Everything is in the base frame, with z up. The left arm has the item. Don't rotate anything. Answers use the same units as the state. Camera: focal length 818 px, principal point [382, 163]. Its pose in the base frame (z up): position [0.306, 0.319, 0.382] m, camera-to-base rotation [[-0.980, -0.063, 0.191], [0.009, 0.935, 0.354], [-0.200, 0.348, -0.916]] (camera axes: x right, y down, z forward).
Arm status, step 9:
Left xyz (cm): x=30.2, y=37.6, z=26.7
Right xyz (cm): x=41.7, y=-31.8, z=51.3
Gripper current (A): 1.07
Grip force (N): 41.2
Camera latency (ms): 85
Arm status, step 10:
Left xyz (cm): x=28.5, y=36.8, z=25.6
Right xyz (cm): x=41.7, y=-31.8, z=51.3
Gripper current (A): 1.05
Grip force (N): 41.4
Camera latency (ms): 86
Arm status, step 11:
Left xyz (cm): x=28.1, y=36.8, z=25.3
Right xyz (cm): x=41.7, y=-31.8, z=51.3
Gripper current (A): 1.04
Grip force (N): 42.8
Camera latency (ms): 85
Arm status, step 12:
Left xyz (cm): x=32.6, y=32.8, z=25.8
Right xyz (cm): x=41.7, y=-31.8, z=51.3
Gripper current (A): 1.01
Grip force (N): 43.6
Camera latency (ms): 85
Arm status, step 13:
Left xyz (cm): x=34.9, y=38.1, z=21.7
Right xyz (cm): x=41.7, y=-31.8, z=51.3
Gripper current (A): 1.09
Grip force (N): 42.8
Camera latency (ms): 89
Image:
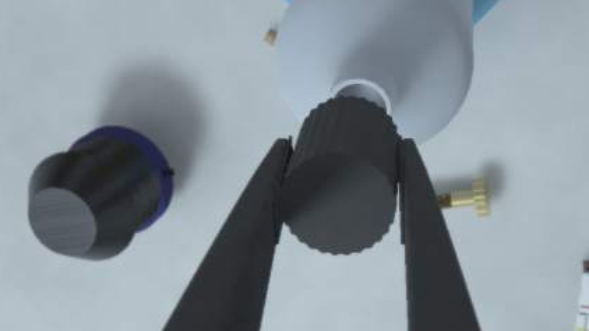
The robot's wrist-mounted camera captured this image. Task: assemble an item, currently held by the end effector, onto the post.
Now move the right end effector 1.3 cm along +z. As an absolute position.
x=41.7, y=-31.8, z=52.6
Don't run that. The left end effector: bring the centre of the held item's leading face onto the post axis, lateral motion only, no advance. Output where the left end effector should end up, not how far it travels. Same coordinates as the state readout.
x=35.0, y=38.4, z=21.7
